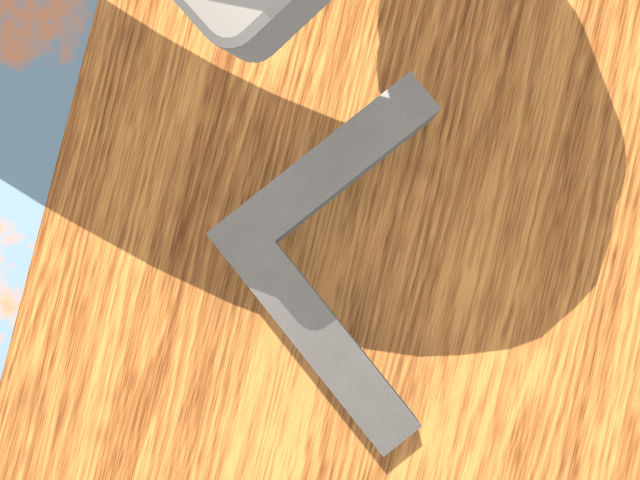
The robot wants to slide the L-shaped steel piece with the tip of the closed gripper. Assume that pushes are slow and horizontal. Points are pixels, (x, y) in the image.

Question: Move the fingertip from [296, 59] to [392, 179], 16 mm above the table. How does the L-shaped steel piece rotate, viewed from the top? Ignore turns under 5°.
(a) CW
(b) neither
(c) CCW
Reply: a
